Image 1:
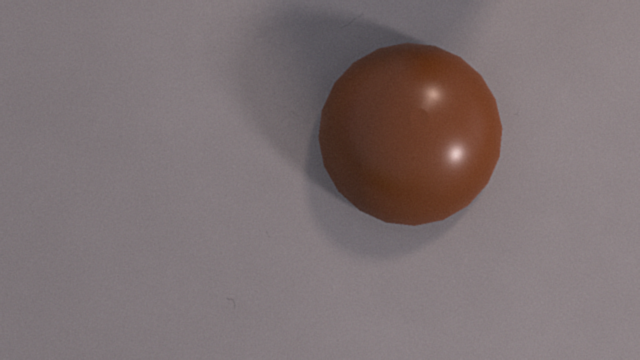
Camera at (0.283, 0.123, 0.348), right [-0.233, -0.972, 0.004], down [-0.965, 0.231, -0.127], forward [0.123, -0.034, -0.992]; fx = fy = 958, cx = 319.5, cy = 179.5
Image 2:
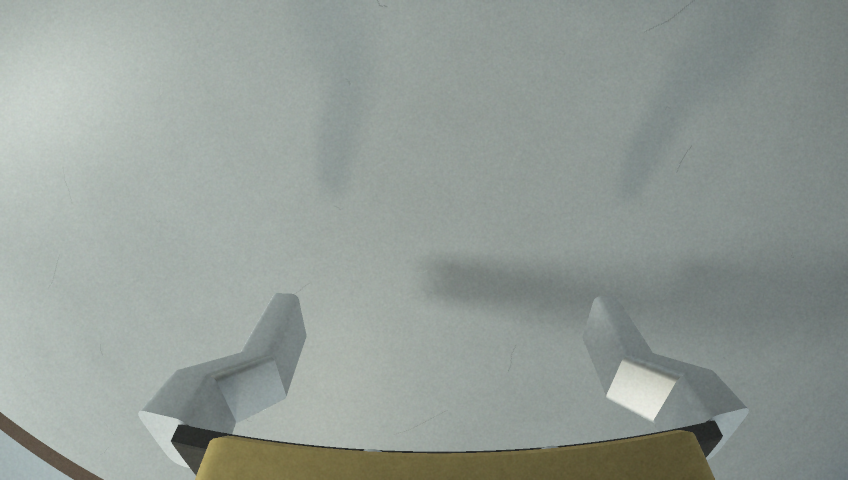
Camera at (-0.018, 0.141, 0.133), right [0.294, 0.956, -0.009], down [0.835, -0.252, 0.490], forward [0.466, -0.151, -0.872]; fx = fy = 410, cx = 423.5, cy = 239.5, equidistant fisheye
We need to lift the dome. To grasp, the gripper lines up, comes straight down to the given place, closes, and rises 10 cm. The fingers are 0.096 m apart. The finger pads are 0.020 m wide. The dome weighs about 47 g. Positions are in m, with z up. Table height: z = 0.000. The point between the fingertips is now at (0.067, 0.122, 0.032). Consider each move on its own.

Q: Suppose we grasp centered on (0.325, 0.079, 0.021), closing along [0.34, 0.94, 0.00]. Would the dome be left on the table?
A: Yes.

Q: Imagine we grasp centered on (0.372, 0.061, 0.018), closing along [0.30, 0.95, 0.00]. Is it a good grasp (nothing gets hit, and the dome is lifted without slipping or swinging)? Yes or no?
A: No
